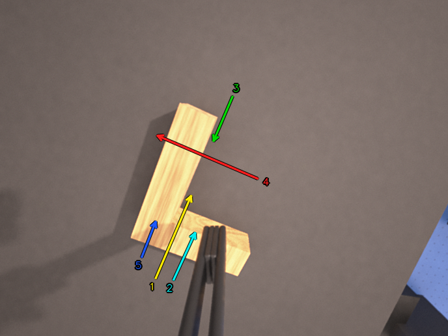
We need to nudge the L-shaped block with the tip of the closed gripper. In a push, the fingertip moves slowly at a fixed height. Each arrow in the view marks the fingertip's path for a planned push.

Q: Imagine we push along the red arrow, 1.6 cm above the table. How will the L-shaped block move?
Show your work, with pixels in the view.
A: The push goes from [257, 178] to [157, 135].
In the view, it goes mostly left.
The center of mass is at [187, 202].
The push's line passes above the center of mass.
Pushing left, above the center of mass, turns it counterclockwise.
Answer: It slides, and turns counterclockwise by about 30° (seen from above).
